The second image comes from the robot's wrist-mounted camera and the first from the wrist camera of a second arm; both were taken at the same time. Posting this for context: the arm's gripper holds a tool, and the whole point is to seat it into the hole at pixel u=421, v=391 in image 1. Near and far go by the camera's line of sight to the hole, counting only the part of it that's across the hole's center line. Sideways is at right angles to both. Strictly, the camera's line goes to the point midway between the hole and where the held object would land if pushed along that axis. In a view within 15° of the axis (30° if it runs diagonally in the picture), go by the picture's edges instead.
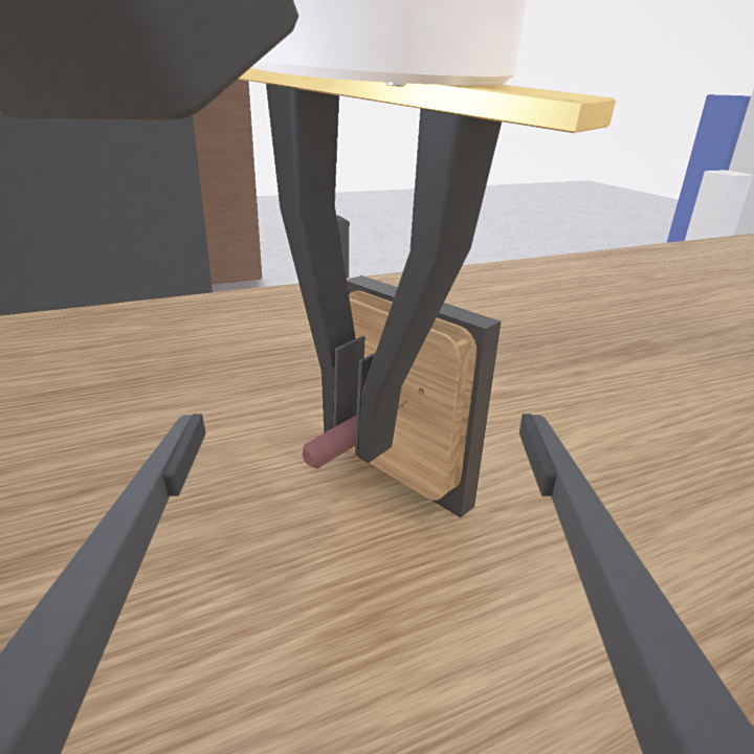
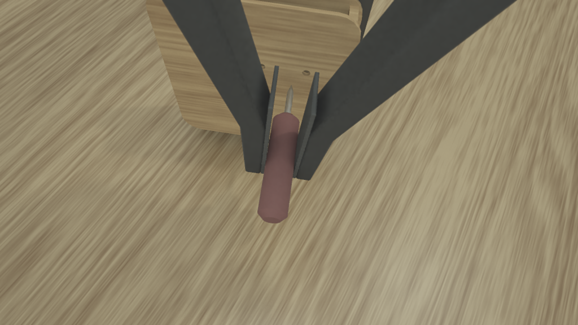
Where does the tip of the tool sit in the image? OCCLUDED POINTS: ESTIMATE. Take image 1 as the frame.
[407, 400]

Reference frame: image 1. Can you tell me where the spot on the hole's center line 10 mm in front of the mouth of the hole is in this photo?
[405, 400]

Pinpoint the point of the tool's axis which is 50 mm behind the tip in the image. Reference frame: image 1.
[317, 452]

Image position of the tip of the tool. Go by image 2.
[291, 85]

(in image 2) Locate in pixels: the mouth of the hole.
[306, 73]

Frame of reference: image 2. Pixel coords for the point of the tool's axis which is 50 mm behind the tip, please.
[273, 206]

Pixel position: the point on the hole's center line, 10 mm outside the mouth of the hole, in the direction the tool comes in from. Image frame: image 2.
[302, 93]

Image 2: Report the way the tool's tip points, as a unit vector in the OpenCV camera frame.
[0.12, -0.88, 0.47]

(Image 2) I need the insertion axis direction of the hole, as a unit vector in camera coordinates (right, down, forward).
[0.14, -0.86, 0.48]

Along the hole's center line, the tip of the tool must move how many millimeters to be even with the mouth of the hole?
2.4 mm

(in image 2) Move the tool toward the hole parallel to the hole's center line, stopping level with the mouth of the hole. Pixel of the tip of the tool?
[292, 80]

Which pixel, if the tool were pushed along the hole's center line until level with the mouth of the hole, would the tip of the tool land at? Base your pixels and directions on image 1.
[411, 398]

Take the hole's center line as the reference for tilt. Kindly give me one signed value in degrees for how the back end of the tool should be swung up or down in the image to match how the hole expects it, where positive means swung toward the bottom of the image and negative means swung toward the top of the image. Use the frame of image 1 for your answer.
-2°

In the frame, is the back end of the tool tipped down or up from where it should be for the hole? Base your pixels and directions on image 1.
down

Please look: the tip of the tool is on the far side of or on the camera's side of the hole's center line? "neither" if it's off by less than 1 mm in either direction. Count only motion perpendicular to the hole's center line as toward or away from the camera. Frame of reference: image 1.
Far side

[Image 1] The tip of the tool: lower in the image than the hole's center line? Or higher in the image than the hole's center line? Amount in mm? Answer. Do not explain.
Lower, 0.5 mm

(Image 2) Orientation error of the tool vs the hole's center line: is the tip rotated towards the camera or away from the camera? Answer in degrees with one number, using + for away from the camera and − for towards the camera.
-1

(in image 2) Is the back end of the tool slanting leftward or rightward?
It slants rightward.
